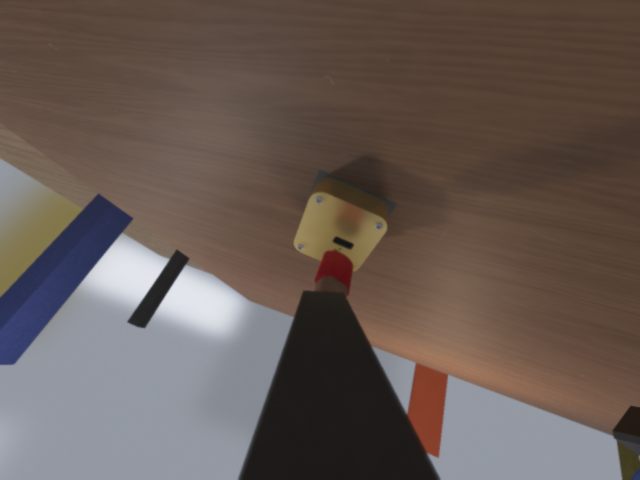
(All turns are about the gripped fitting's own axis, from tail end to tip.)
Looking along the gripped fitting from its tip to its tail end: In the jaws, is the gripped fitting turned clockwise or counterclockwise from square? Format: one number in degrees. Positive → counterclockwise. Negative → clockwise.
30
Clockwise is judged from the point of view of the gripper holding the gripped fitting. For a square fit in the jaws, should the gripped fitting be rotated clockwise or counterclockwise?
Counterclockwise
